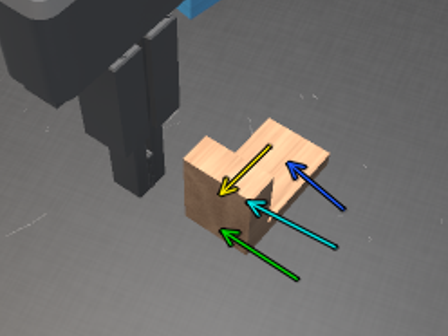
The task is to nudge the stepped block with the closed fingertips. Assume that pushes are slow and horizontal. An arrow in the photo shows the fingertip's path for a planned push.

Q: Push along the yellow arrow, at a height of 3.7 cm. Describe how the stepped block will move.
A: It slides along with almost no turn.
